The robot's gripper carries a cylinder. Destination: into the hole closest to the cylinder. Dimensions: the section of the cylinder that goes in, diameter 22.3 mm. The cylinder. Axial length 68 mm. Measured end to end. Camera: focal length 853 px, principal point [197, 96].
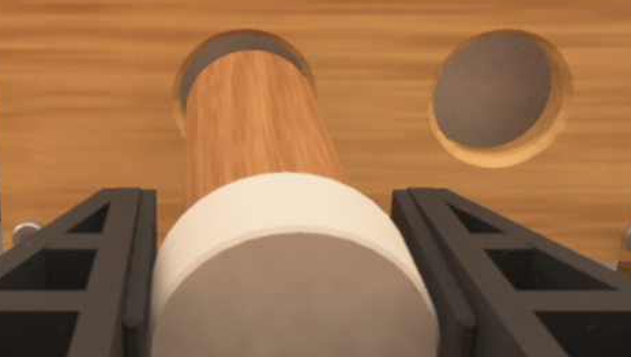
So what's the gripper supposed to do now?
Tilt the cylinder's back end 3° nearer to the camera, pivoting on its tip. Shift the cylinder 0.6 mm to the left. Then slide it straight in.
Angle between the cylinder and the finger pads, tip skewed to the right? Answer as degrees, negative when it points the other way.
0
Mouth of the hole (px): [244, 99]
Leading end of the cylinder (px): [250, 111]
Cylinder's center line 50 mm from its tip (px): [276, 263]
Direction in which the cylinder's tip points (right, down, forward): [0.00, -0.34, 0.94]
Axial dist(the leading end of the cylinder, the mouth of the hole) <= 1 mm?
No
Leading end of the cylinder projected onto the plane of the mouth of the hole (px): [247, 97]
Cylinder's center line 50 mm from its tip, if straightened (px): [275, 243]
